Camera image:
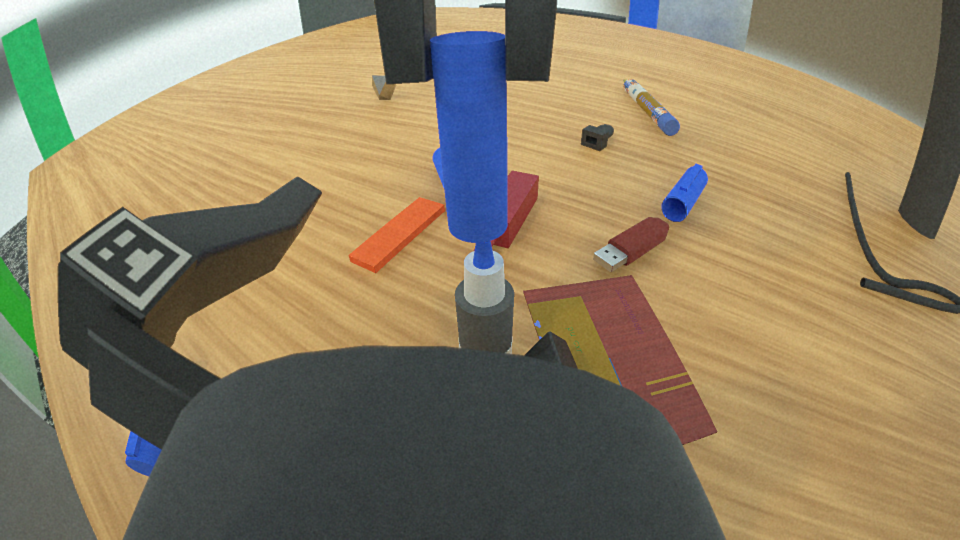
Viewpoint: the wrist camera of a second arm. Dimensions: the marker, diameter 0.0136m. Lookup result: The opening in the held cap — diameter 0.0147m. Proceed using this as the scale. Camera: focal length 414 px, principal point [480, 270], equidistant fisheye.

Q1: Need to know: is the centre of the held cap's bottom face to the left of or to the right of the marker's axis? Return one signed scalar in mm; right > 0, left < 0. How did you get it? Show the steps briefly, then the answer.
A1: Lower end at [477, 225], marker at [483, 239]
Gap along the axis ≈ 6.6 mm
Pushed straight on, it lands at [478, 243]
Its miss has a component of 4.9 px left
Scale that way ≈ 3.43 px/mm
Offset = 4.9 / 3.43 = 1.4 mm
Answer: -1.4
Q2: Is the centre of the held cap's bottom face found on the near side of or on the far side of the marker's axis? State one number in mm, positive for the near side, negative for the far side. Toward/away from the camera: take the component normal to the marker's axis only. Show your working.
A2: Lower end at [477, 225], marker at [483, 239]
Gap along the axis ≈ 6.6 mm
Pushed straight on, it lands at [478, 243]
Its miss has a component of 4.2 px to the near side
Scale that way ≈ 2.12 px/mm
Offset = 4.2 / 2.12 = 2.0 mm
Answer: 2.0
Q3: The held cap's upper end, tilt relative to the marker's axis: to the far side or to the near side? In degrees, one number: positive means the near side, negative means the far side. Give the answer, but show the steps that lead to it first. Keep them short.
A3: Lower end at [477, 225]
50 mm back along its center line: [468, 44]
If it were straight, that would be at [471, 44]
The difference has a component of 0.5 px to the near side
At about 0.82 px/mm, that's 0.5 / 0.82 = 0.6 mm
Its upper end leans asin(0.6 / 50) = 1° that way, so its lower end points to the far side
Answer: 1
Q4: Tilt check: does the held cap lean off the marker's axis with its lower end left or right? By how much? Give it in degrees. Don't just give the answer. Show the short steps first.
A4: Lower end at [477, 225]
50 mm back along its center line: [468, 44]
If it were straight, that would be at [471, 44]
The difference has a component of 3.5 px left
At about 4.57 px/mm, that's 3.5 / 4.57 = 0.8 mm
Its upper end leans asin(0.8 / 50) = 1° that way, so its lower end points right
Answer: Right, 1°
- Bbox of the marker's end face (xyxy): [476, 235, 490, 243]
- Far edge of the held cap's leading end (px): [477, 208]
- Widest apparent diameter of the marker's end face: 14 px
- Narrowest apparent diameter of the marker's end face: 8 px
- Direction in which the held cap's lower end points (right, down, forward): [0.04, 0.73, 0.68]
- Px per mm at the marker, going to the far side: 2.1
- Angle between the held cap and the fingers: 11°
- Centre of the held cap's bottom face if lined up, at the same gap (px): [482, 220]
